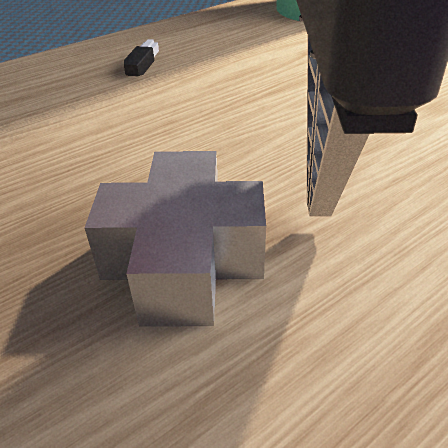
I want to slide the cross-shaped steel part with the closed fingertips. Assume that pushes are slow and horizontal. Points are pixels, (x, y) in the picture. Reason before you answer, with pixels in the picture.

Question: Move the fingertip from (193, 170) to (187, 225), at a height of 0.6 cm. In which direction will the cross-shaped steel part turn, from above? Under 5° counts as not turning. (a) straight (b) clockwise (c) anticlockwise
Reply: Center of mass: (181, 230)
Looking along the push, its line passes 0.1 cm left of the center of mass.
That leaves almost no lever to turn it.
Answer: a
